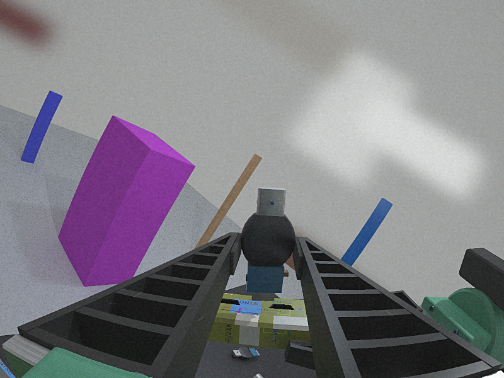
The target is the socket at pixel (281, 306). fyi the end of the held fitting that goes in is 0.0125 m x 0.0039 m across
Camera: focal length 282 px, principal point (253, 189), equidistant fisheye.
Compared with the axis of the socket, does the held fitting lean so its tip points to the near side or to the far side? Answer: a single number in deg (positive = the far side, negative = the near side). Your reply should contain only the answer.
+1
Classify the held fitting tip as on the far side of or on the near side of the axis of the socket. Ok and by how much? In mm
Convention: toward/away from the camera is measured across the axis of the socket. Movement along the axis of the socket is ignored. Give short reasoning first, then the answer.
Tip at (262, 299), socket at (281, 306)
Gap along the axis ≈ 9.1 mm
Pushed straight in, it lands at (261, 312)
Its miss has a component of 7.7 px to the near side
Scale that way ≈ 0.87 px/mm
Offset = 7.7 / 0.87 = 8.9 mm
Answer: near side, 8.9 mm
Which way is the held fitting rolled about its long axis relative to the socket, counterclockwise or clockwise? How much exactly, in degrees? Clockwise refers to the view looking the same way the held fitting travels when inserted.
counterclockwise, 9°
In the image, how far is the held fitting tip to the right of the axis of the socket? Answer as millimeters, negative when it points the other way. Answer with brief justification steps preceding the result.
Tip at (262, 299), socket at (281, 306)
Gap along the axis ≈ 9.1 mm
Pushed straight in, it lands at (261, 312)
Its miss has a component of 19.4 px left
Scale that way ≈ 1.72 px/mm
Offset = 19.4 / 1.72 = 11.3 mm
Answer: -11.3
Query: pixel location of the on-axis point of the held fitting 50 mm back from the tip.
(270, 212)
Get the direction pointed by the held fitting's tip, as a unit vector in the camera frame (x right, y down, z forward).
[-0.07, 0.99, 0.14]
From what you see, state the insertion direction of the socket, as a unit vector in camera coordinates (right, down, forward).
[-0.05, 0.99, 0.13]
